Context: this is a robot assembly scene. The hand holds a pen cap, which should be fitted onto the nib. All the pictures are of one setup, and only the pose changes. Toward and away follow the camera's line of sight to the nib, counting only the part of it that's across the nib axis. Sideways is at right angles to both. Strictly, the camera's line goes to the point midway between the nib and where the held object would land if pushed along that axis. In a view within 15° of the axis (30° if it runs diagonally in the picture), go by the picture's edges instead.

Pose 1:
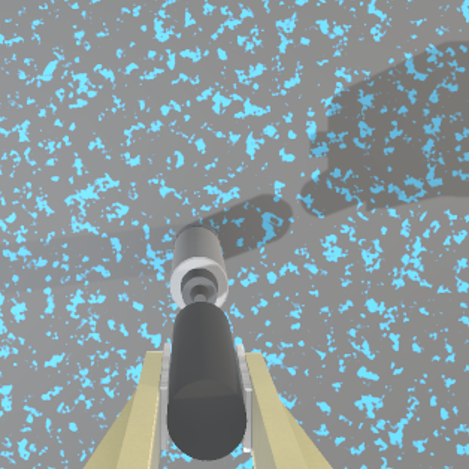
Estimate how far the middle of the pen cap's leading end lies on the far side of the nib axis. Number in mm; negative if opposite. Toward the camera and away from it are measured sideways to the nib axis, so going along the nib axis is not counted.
0.0
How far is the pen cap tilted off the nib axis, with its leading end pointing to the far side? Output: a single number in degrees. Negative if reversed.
0
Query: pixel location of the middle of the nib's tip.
[200, 300]
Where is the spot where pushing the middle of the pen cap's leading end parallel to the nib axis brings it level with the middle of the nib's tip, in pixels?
[200, 300]

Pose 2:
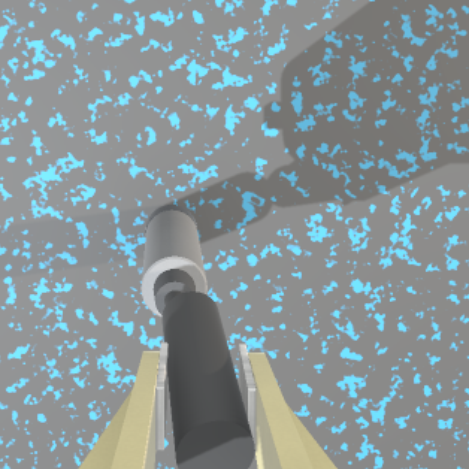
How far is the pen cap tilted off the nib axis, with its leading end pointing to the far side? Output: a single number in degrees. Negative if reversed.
-8
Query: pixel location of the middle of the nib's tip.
[175, 309]
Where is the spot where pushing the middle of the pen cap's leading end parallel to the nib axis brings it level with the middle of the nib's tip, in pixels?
[189, 308]

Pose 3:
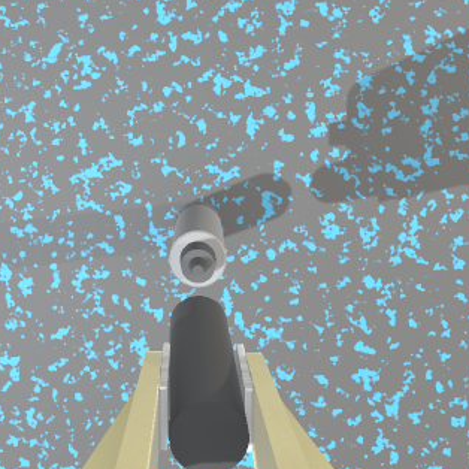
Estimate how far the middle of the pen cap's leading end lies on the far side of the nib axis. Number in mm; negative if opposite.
4.6
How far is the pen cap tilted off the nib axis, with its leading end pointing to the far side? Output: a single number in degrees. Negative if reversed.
-6
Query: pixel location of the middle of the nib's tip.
[197, 271]
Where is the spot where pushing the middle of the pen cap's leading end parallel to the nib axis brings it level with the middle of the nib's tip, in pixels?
[198, 284]

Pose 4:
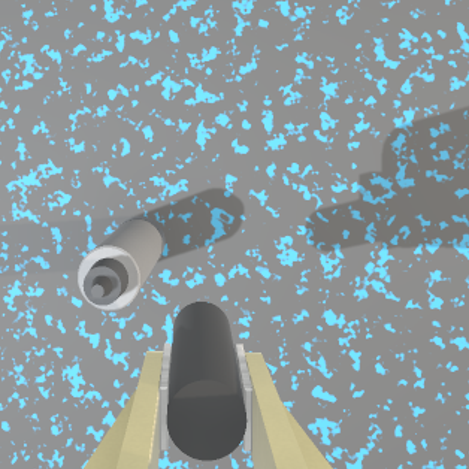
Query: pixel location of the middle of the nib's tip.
[97, 291]
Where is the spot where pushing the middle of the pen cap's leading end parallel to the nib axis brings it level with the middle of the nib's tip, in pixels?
[202, 325]

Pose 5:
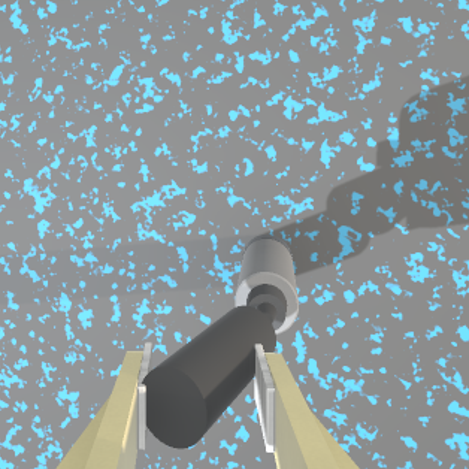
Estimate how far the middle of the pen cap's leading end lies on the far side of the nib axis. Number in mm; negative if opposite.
-0.4
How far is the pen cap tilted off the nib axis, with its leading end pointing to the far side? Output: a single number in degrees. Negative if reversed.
0
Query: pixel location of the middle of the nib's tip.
[266, 319]
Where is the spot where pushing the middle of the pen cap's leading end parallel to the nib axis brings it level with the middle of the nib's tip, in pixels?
[250, 316]

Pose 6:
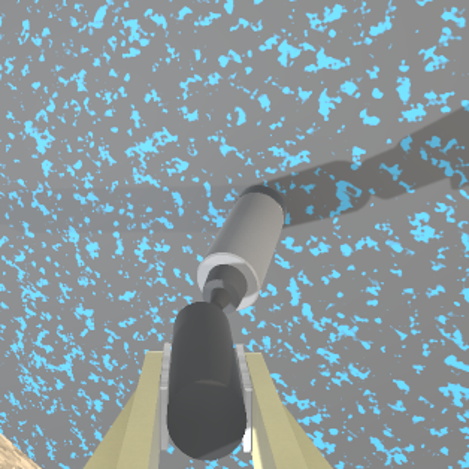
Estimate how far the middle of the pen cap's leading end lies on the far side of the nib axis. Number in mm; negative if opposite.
1.8
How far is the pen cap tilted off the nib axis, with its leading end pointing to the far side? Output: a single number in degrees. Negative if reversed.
21
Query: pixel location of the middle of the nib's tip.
[215, 307]
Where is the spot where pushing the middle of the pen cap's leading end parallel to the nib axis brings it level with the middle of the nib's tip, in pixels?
[210, 310]

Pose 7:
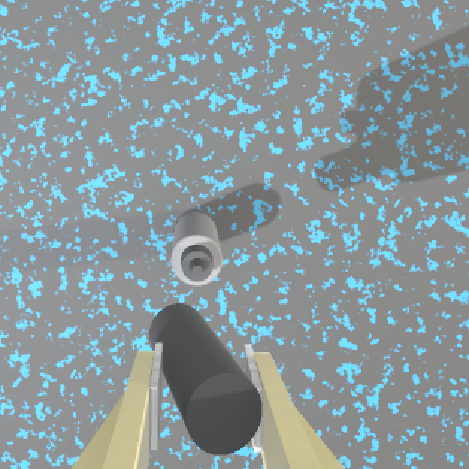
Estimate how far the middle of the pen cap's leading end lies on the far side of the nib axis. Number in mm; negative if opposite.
1.4
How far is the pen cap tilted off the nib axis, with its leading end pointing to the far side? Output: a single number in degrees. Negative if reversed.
2
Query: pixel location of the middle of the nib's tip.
[197, 270]
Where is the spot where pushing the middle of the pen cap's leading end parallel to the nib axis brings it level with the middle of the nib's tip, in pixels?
[180, 274]

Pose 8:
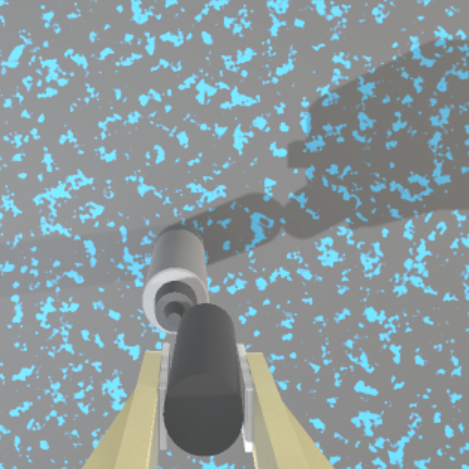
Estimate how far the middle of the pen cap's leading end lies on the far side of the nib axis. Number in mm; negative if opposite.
3.1
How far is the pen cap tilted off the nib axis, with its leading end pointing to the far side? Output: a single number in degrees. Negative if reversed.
4
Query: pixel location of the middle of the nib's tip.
[174, 319]
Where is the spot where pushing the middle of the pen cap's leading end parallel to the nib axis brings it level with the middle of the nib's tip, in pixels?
[206, 330]
